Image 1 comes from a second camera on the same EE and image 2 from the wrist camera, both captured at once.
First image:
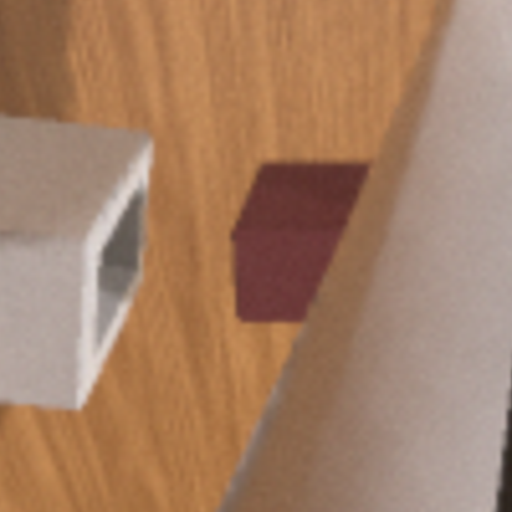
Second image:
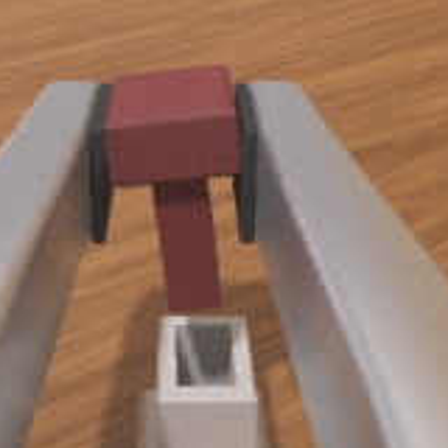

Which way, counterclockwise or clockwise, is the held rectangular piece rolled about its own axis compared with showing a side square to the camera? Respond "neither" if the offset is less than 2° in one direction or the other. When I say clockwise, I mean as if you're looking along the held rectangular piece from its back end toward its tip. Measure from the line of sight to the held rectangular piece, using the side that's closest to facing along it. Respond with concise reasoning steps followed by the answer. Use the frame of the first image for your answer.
Across its tip, its midline runs from (246, 193) to (250, 281)
Square to the camera, that would run from (250, 189) to (246, 286)
So it's rolled about 26° counterclockwise
Answer: Counterclockwise

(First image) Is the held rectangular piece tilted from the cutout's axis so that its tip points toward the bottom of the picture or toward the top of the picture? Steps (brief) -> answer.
Tip at (248, 237)
10 mm back along its center line: (375, 238)
If it were straight, that would be at (375, 251)
The difference has a component of 13.1 px toward the top of the picture
At about 13.12 px/mm, that's 13.1 / 13.12 = 1.0 mm
Its back end leans asin(1.0 / 10) = 6° that way, so its tip points toward the bottom of the picture
Answer: Down

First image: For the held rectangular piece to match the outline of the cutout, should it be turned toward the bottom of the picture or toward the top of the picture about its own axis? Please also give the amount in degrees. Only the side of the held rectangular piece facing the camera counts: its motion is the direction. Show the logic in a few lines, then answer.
Across its tip, its midline runs from (246, 193) to (250, 281)
Matched to the cutout, that would run from (245, 194) to (250, 280)
So it's rolled about 1° toward the top of the picture
Answer: 1° down

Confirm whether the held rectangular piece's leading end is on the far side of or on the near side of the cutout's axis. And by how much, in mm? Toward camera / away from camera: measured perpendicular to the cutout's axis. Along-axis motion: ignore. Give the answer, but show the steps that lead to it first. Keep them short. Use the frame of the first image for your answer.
The first image: tip at (248, 237), cutout at (119, 262)
The second image: tip at (194, 285), cutout at (204, 353)
Let g be the gap along the axis, d the offset away from the first image's camera, and s the offset downward in the first image
s ≈ -2.8 mm
In the first image it looks 9.4 mm out along the axis: 0.98 g + 0.19 d = 9.4
In the second image it looks -1.6 mm across the axis (right is positive): 0.43 d + 0.9 s = -1.6
Solving: g = 9.2 mm, d = 2.1 mm
Answer: 2.1 mm to the far side

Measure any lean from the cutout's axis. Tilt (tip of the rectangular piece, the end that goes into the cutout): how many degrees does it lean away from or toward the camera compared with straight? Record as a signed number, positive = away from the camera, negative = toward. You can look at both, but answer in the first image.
4°

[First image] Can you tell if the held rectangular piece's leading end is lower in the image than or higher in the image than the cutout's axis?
Higher
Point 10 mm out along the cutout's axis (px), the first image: (250, 276)
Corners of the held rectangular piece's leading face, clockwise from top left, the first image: (260, 161), (264, 244), (235, 321), (230, 230)
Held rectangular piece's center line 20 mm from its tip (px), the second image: (178, 162)
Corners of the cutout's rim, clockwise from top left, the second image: (175, 324), (230, 324), (237, 386), (176, 386)
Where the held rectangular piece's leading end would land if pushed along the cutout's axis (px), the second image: (194, 338)
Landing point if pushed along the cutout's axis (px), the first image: (131, 225)
